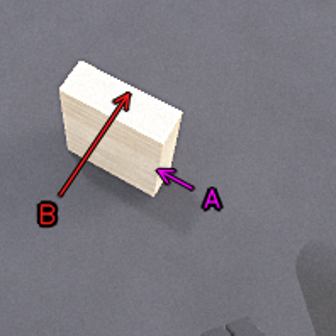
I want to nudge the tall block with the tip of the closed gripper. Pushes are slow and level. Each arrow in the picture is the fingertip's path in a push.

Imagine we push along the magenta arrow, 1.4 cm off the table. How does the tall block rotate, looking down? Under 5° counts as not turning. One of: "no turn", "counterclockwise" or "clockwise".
no turn
